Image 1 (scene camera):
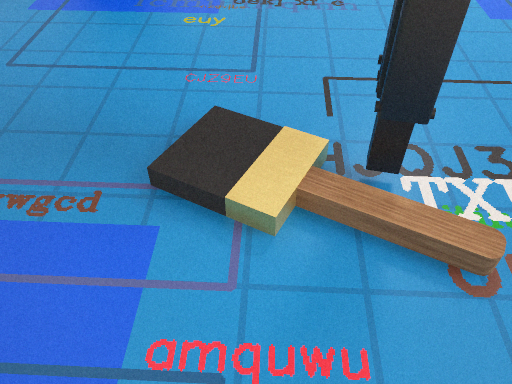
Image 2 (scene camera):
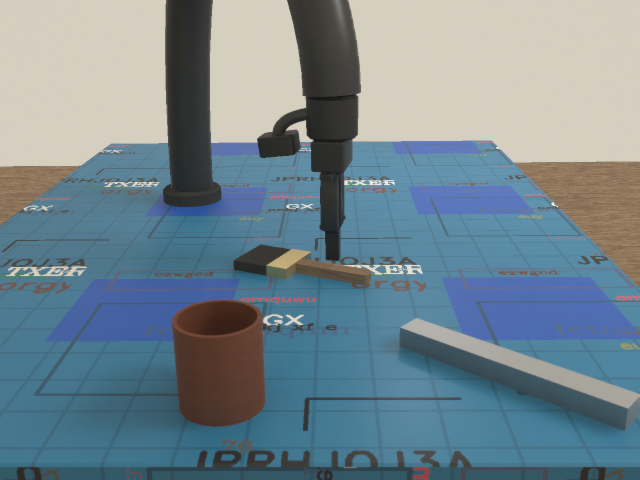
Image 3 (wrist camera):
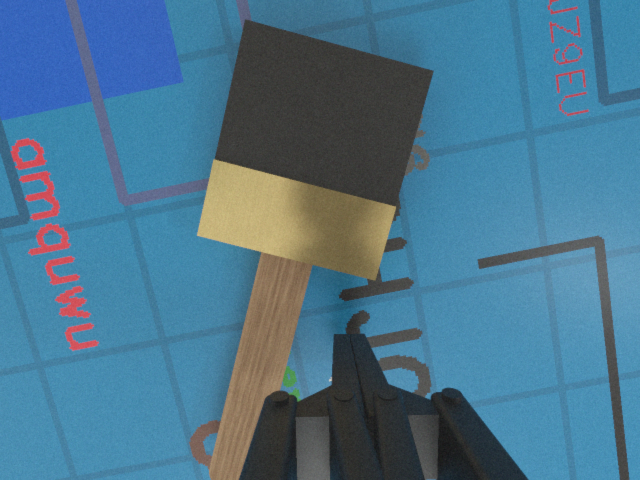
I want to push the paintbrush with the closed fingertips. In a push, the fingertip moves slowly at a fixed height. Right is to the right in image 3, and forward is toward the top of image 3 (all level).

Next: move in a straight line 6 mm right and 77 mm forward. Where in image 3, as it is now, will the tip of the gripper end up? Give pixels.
(370, 136)

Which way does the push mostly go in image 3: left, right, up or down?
up

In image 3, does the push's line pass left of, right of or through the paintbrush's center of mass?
Right of it

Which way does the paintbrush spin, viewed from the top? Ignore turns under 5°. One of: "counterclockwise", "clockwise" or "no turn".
counterclockwise

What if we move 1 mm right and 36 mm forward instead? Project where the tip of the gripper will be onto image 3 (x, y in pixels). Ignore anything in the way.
(351, 257)
